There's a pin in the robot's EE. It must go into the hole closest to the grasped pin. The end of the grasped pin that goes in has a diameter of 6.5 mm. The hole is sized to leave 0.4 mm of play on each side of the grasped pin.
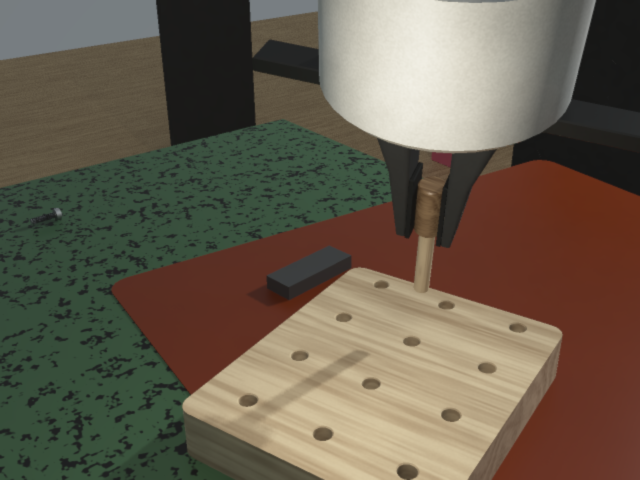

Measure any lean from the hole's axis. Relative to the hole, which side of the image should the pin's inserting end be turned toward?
Right
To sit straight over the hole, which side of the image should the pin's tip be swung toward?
Right
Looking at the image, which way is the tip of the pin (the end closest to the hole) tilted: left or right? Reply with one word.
left
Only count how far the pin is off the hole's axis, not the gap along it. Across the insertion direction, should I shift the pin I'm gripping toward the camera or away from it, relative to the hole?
I should shift it toward the camera.
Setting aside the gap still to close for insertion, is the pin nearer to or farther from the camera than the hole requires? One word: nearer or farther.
farther
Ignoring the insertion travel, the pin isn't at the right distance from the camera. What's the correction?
Bring it closer to the camera.
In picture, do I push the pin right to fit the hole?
No
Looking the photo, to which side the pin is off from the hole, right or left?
Right
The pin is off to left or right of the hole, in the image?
Right
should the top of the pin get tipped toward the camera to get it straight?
no
